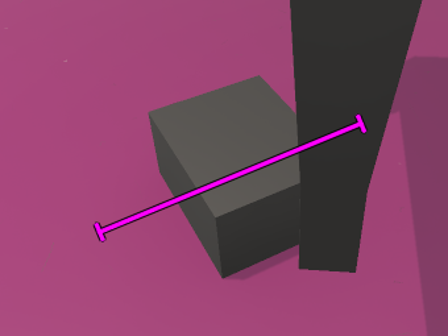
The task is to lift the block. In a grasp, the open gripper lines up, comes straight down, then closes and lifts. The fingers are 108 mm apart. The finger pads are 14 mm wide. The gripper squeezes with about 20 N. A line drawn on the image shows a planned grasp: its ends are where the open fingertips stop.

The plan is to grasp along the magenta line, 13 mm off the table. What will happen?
It's held firmly, and lifts cleanly.
